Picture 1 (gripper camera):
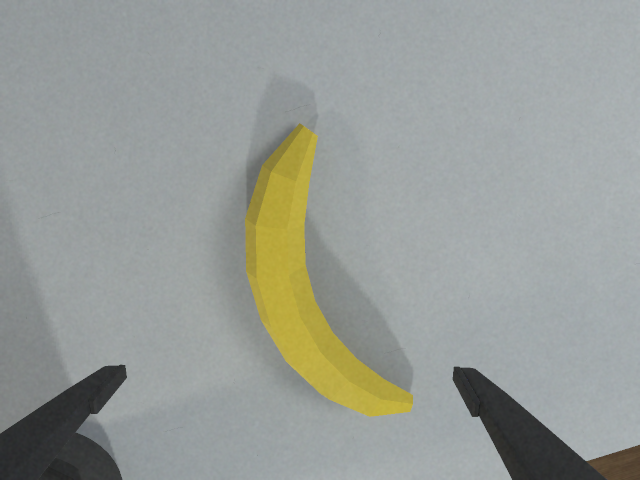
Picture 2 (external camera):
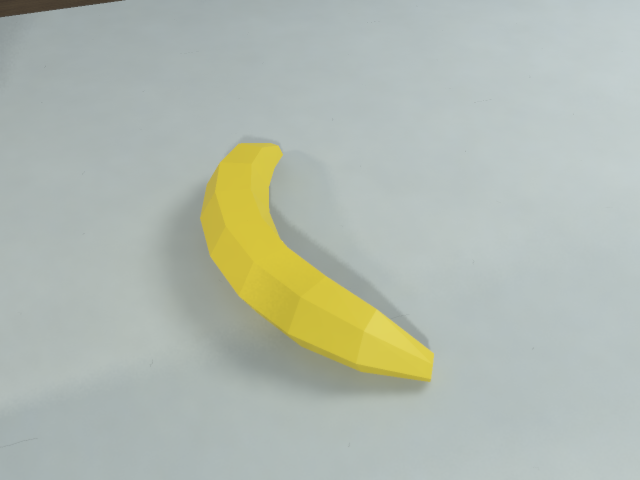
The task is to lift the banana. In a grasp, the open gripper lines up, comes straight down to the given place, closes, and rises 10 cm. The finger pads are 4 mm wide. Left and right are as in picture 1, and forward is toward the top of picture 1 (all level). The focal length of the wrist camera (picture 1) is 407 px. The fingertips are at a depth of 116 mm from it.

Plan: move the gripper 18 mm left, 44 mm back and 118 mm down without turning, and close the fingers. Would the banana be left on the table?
Yes.

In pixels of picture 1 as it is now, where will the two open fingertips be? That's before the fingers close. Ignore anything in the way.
(199, 324) and (355, 325)
